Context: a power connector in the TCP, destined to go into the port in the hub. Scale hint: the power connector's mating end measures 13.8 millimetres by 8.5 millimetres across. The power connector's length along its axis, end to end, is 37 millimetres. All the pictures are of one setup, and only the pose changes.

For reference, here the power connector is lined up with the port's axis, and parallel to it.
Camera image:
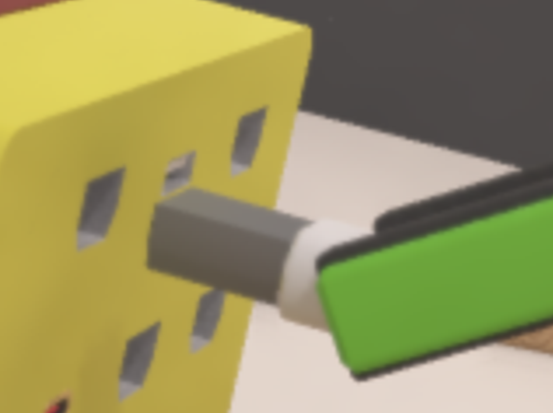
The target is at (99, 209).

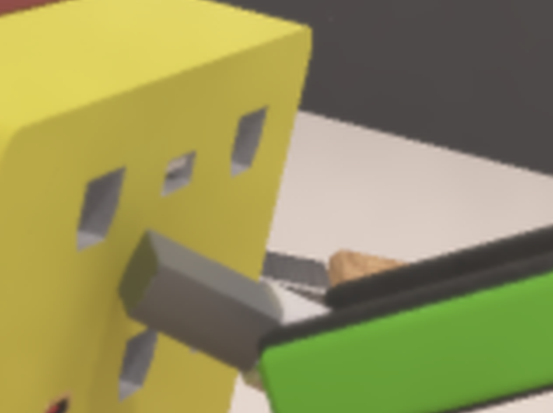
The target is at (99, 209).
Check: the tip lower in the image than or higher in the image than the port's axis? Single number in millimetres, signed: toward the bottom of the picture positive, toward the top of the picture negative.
6.4

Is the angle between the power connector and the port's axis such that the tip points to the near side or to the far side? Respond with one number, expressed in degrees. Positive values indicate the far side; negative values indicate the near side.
-31

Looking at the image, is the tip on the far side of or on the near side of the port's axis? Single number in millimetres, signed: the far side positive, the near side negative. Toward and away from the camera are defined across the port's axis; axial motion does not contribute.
10.4
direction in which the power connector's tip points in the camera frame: [-0.86, -0.44, -0.25]
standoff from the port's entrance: 4.0 mm

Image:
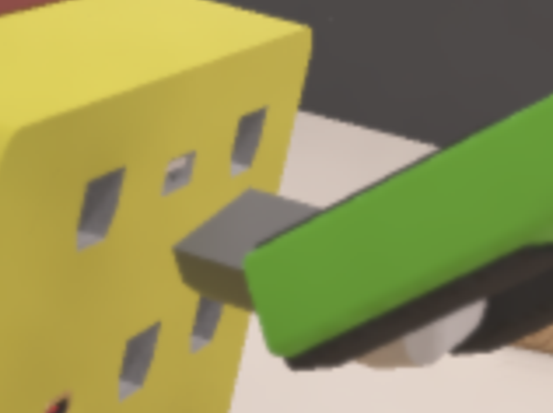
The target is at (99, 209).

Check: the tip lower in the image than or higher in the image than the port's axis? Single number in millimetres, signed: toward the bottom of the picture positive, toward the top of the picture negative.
0.3

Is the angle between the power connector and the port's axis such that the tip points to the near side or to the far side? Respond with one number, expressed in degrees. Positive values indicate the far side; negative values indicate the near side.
30

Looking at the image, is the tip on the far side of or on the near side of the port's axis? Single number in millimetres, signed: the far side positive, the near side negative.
3.5
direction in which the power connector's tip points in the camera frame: [-0.69, -0.14, 0.71]
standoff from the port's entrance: 14.7 mm
